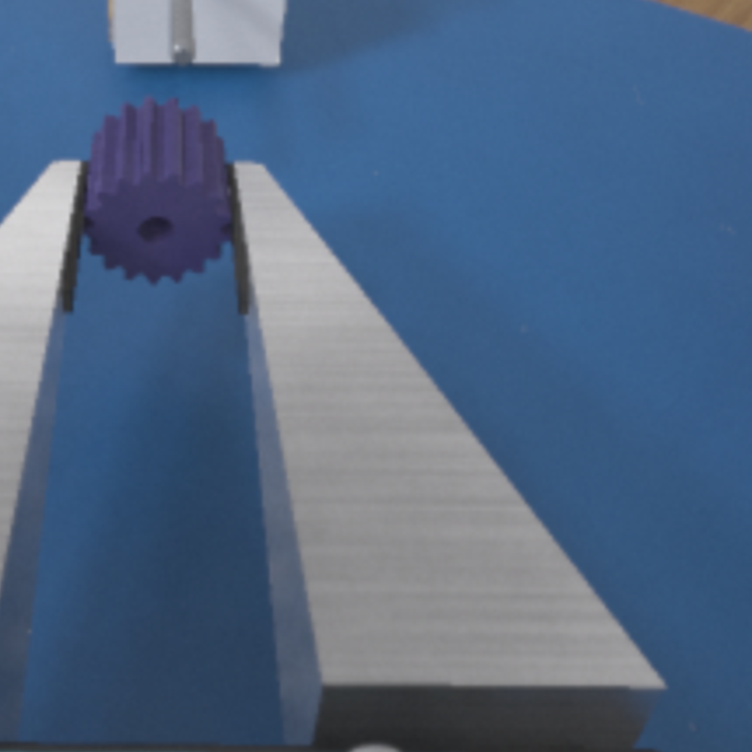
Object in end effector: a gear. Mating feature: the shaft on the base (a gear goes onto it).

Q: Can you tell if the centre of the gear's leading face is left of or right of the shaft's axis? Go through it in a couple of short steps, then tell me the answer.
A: Leading end at (157, 152), shaft at (183, 57)
Gap along the axis ≈ 32.9 mm
Pushed straight on, it lands at (157, 59)
Its miss has a component of 25.3 px left
Scale that way ≈ 4.72 px/mm
Offset = 25.3 / 4.72 = 5.4 mm
So: Left
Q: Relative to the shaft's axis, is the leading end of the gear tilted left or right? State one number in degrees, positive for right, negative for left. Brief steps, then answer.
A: Leading end at (157, 152)
20 mm back along its center line: (156, 224)
If it were straight, that would be at (157, 224)
The difference has a component of 0.6 px left
At about 6.06 px/mm, that's 0.6 / 6.06 = 0.1 mm
Its rear end leans asin(0.1 / 20) = 0° that way
So: 0
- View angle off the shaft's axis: 31°
